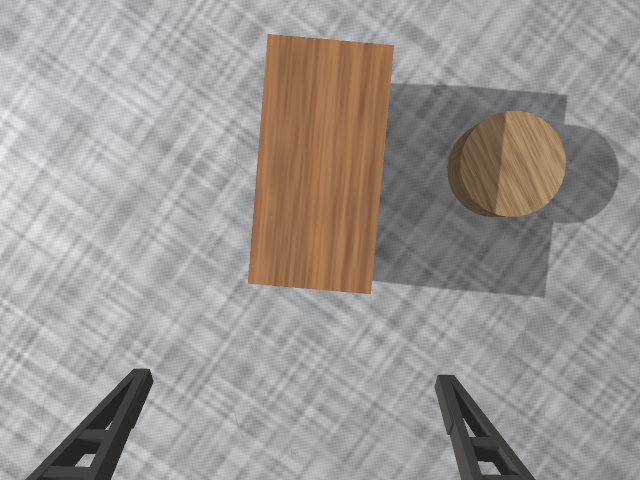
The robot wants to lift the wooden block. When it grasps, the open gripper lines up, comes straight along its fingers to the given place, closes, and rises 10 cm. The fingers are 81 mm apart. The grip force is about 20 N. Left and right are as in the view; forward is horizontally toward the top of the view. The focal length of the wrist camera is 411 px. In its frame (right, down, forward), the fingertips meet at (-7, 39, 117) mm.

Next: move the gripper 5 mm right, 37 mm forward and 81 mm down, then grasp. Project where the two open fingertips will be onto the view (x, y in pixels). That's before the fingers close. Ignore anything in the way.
(231, 235) and (400, 238)

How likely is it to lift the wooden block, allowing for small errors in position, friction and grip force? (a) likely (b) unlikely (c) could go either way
a
